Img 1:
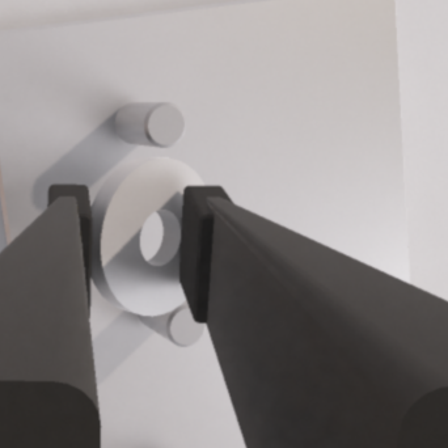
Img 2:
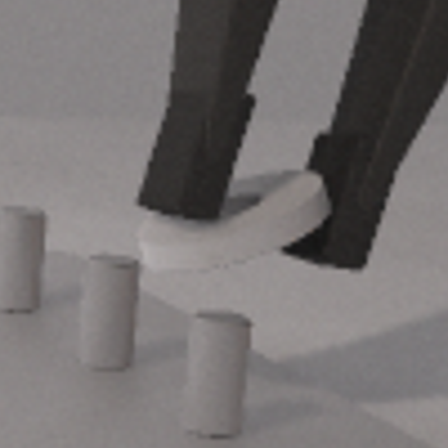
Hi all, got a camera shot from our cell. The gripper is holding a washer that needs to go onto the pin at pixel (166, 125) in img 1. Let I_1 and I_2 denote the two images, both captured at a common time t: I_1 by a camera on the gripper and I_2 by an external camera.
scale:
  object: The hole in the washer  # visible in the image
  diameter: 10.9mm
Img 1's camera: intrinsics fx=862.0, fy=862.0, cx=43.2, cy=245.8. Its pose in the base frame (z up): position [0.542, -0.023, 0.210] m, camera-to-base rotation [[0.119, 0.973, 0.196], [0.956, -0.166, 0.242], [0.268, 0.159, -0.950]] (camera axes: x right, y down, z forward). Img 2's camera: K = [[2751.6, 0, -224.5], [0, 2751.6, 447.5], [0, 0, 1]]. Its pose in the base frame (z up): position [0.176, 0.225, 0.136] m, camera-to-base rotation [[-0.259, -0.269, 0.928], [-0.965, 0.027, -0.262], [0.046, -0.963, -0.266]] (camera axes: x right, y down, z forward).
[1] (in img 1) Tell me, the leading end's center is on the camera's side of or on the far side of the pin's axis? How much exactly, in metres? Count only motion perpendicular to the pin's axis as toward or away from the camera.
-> Camera's side, 0.0034 m

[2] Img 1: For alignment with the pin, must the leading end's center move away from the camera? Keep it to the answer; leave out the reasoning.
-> Yes

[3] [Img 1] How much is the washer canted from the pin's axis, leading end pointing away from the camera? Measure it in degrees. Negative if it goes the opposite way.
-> -21

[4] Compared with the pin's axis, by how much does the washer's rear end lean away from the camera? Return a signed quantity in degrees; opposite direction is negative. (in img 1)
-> 21

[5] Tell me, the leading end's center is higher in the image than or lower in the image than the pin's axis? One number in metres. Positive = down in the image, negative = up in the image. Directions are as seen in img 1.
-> 0.0222
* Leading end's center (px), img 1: [143, 234]
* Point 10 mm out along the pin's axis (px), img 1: [187, 126]
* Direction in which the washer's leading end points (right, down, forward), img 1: [-0.61, -0.13, 0.78]
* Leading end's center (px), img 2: [237, 235]
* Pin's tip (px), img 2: [221, 316]
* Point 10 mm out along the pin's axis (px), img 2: [227, 252]
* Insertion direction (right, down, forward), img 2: [-0.05, 0.96, 0.27]
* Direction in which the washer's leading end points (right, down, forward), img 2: [0.33, 0.90, 0.30]
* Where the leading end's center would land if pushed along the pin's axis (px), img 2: [232, 287]
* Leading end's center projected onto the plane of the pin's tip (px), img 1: [127, 228]
